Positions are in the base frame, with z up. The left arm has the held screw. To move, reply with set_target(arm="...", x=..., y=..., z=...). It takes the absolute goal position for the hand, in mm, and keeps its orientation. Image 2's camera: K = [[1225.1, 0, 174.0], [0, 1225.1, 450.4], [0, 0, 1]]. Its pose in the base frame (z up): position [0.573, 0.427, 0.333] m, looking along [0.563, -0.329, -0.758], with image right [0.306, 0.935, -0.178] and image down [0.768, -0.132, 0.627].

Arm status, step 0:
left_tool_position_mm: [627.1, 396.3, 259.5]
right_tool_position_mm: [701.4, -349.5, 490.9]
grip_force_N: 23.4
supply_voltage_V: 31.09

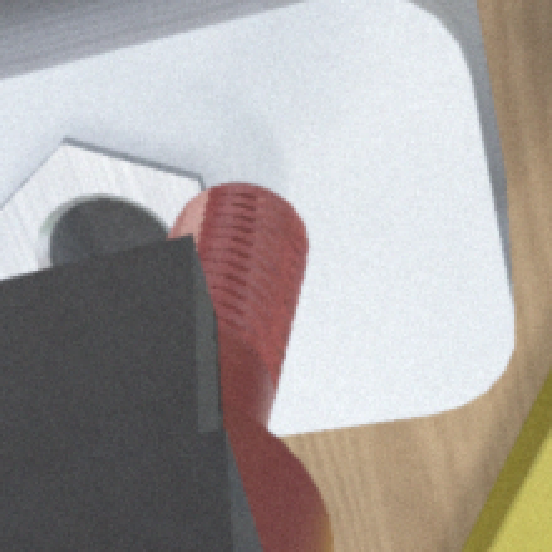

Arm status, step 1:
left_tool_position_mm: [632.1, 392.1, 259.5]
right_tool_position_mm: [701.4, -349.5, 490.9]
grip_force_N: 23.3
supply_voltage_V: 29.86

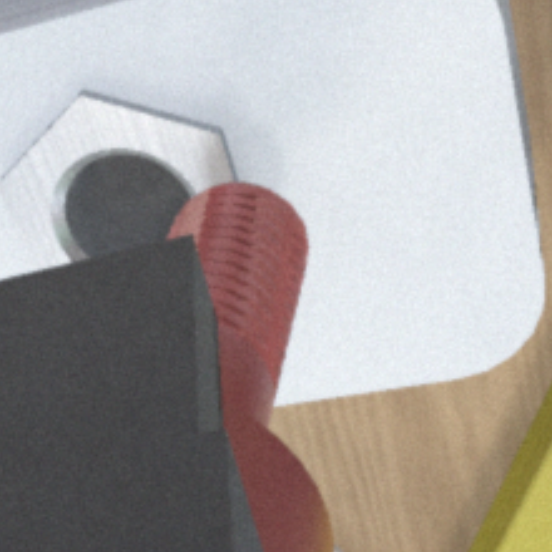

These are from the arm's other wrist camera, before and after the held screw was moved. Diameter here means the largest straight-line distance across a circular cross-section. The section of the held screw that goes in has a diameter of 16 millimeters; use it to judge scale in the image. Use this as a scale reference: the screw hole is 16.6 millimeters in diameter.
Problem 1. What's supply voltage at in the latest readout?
29.86 V

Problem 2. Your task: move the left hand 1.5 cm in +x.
set_target(arm="left", x=647.1, y=392.1, z=259.5)
